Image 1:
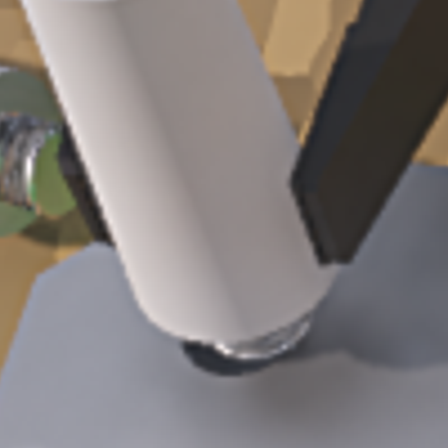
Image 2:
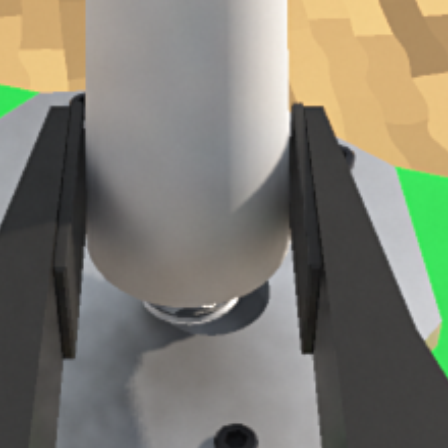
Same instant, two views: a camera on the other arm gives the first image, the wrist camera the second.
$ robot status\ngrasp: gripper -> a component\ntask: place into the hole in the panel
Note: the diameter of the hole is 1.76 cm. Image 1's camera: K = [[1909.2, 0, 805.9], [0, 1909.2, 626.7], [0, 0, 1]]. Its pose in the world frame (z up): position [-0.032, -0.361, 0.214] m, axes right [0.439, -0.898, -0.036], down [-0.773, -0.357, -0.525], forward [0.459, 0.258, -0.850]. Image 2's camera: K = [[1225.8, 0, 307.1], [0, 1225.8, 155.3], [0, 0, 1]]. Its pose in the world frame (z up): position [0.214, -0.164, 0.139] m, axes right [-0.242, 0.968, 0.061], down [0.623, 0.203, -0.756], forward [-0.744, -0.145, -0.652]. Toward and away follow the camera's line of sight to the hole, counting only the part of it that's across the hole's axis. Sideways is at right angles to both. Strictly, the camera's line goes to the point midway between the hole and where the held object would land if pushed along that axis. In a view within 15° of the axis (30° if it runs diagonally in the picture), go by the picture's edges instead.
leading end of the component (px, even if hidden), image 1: (260, 319)
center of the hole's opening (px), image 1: (240, 329)
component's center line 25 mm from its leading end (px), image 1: (209, 194)
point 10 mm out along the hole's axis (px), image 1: (220, 282)
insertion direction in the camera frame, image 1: [0.04, 0.52, 0.85]
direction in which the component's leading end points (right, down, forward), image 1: [0.03, 0.53, 0.85]
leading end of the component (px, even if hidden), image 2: (189, 286)
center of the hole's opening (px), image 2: (211, 290)
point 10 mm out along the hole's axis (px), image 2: (212, 243)
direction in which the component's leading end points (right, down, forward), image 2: [-0.06, 0.75, 0.66]
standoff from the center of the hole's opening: 2 mm
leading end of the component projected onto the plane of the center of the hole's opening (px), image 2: (189, 294)
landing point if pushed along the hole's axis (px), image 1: (264, 327)
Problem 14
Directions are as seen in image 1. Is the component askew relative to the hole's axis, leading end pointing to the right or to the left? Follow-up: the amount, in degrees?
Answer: 0 deg
